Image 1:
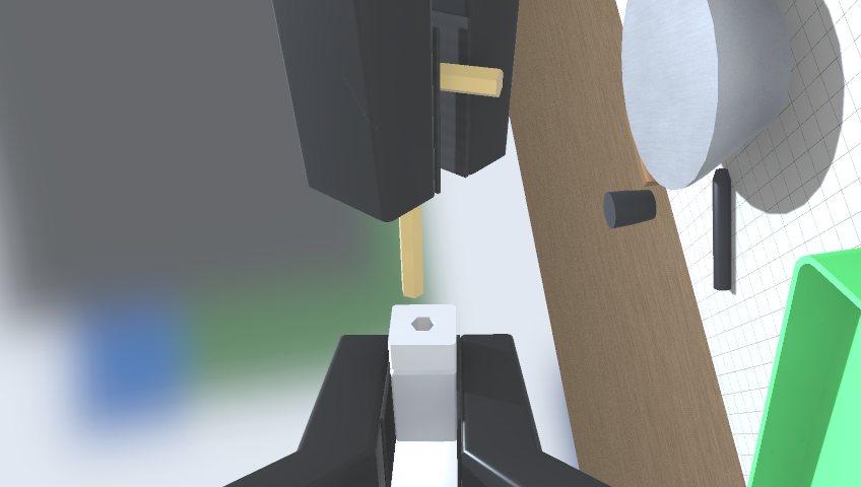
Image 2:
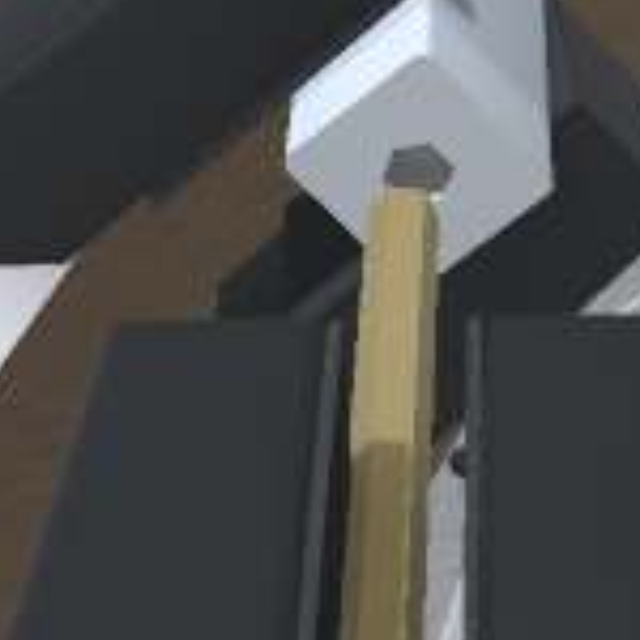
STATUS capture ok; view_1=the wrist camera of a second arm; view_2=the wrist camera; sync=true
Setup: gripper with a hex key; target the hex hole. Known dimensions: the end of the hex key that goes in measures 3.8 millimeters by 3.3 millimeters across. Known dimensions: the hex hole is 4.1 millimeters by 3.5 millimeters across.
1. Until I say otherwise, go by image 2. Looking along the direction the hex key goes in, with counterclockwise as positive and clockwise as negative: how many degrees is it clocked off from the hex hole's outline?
-18°
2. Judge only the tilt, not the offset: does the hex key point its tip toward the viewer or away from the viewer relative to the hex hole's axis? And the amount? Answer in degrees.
toward, 1 deg
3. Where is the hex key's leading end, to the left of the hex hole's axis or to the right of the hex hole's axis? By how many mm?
left, 0.7 mm
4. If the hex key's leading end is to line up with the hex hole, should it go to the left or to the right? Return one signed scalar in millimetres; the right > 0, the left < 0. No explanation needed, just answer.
0.7
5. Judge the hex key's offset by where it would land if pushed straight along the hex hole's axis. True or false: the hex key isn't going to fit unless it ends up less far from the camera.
False
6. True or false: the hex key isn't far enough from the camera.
True
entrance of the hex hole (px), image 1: (422, 323)
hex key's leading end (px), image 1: (412, 292)
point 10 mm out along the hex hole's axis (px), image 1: (420, 275)
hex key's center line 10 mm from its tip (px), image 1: (411, 241)
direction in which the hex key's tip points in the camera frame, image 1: [0.01, 0.84, 0.55]
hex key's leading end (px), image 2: (403, 212)
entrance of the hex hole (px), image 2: (418, 174)
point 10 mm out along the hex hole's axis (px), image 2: (414, 273)
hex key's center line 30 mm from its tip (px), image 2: (381, 599)
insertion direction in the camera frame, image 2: [0.03, -0.38, 0.92]
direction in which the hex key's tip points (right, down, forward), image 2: [0.03, -0.41, 0.91]
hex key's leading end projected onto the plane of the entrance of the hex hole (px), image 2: (406, 151)
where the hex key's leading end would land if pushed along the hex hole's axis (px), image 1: (414, 322)
